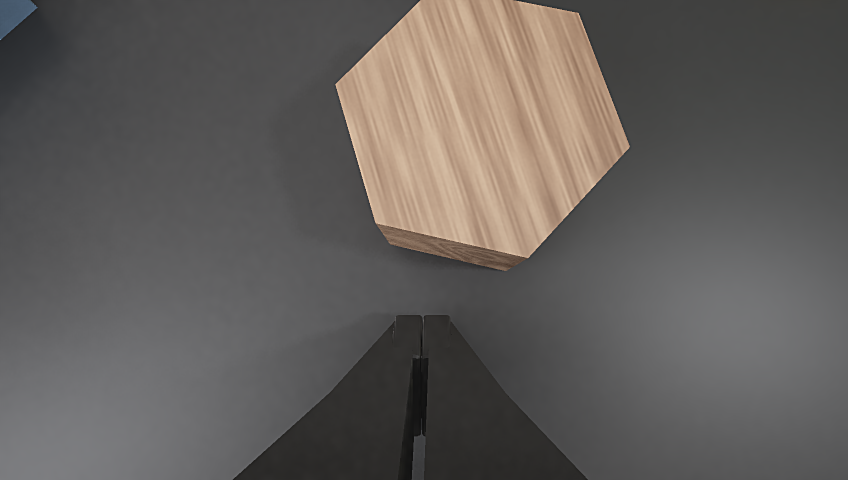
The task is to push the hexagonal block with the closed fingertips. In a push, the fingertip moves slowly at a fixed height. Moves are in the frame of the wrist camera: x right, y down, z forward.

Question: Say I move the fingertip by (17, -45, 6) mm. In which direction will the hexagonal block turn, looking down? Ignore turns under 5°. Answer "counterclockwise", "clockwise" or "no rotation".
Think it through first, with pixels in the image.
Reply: The push goes from (423, 351) to (486, 174).
In the image, it goes mostly up.
The center of mass is at (474, 141). Projected to the push's height, it's at (471, 154).
The push's line passes right of the center of mass.
Pushing up, right of the center of mass, turns it counterclockwise.
Answer: counterclockwise

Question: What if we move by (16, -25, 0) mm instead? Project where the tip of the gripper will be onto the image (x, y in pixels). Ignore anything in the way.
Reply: (485, 252)
